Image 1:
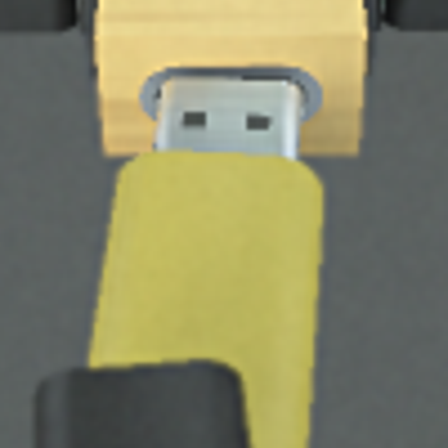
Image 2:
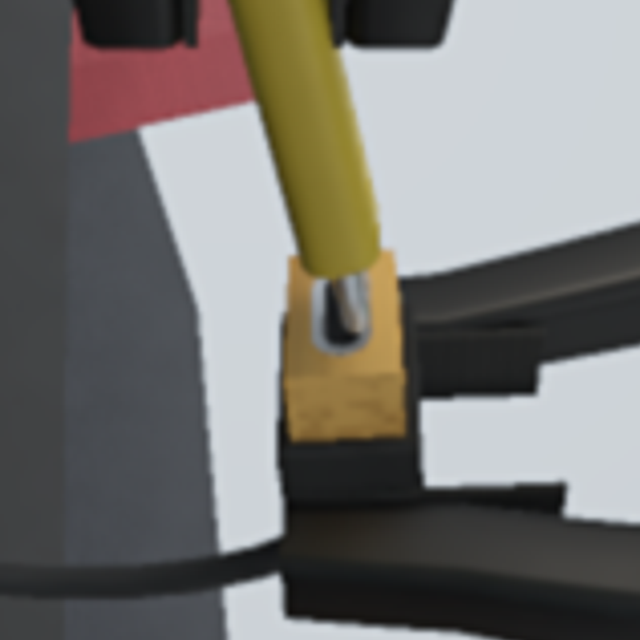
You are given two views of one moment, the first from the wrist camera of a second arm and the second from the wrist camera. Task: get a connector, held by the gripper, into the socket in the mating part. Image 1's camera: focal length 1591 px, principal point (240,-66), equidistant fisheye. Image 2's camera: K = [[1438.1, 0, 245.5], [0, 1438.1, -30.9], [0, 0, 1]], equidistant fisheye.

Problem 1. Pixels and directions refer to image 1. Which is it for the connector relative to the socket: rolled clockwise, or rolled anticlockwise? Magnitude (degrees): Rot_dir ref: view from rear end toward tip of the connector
Anticlockwise, 2°
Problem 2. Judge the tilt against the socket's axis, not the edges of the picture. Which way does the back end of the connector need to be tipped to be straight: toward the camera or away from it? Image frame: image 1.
The back end needs to be tipped toward the camera.
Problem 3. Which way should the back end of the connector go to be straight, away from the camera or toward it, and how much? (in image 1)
Toward the camera, 8 degrees.
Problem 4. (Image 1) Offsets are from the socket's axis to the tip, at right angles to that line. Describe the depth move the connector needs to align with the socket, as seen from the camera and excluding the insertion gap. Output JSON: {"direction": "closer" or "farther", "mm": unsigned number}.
{"direction": "farther", "mm": 1.4}
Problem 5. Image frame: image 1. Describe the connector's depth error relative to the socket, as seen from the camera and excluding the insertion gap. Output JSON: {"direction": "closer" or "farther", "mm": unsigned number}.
{"direction": "closer", "mm": 1.4}
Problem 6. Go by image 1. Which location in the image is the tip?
(232,90)
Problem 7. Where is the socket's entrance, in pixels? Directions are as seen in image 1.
(231,97)
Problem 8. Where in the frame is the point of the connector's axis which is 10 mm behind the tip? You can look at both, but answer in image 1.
(216,231)
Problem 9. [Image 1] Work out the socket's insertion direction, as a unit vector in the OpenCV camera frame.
[-0.01, -0.61, 0.79]
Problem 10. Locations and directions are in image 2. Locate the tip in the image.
(357,303)
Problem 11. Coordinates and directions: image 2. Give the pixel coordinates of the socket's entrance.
(341,311)
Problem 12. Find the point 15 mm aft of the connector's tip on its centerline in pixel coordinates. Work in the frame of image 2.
(321,162)
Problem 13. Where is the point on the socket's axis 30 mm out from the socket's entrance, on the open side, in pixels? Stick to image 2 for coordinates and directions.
(312,22)
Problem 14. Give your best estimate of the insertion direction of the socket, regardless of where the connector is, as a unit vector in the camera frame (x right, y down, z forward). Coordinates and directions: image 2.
[0.11, 0.86, 0.50]
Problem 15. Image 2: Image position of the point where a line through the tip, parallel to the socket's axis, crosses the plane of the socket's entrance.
(358,310)
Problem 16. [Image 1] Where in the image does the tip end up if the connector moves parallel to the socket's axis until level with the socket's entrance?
(232,79)
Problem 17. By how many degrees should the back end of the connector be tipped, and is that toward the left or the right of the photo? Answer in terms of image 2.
7°, toward the right.
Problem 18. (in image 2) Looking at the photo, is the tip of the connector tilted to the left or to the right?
To the right.
